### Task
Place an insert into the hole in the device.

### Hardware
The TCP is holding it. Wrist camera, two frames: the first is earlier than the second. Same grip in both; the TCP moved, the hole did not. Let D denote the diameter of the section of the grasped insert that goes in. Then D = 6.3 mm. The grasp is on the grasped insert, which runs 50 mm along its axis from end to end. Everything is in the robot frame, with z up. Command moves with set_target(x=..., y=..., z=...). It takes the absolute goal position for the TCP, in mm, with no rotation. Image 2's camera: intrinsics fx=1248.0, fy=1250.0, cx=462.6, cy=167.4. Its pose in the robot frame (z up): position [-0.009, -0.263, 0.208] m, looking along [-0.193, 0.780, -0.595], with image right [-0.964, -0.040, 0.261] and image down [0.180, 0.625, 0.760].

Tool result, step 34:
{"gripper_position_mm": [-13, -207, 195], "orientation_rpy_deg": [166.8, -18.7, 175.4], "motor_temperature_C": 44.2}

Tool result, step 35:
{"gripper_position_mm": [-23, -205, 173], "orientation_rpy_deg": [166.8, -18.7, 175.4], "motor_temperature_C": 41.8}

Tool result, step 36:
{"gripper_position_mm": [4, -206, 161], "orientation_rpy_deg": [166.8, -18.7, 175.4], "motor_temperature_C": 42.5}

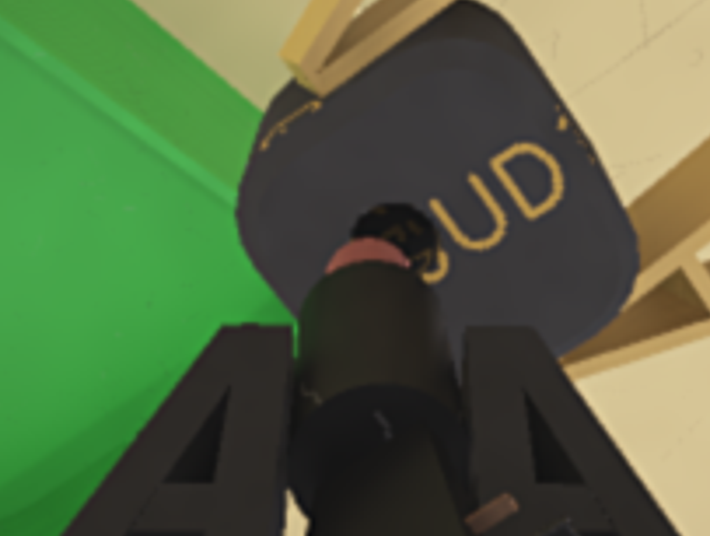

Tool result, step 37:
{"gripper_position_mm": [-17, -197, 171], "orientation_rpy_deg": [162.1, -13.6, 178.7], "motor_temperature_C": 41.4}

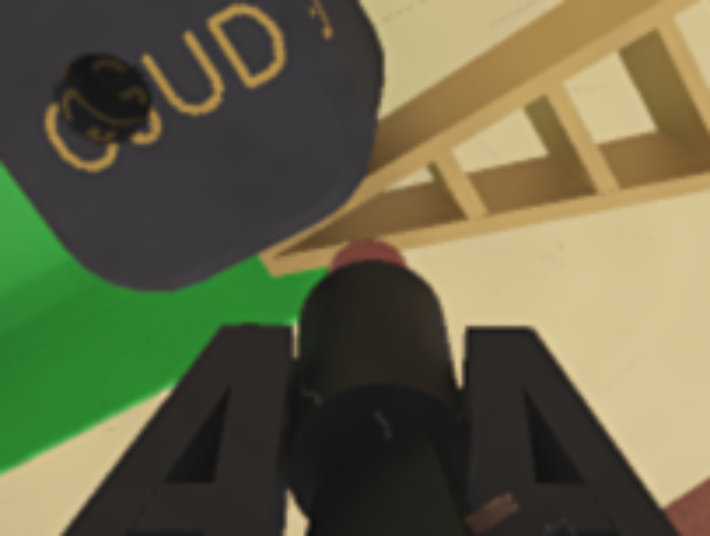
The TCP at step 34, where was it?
[-13, -207, 195]
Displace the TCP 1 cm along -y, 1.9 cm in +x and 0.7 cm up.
set_target(x=2, y=-207, z=178)
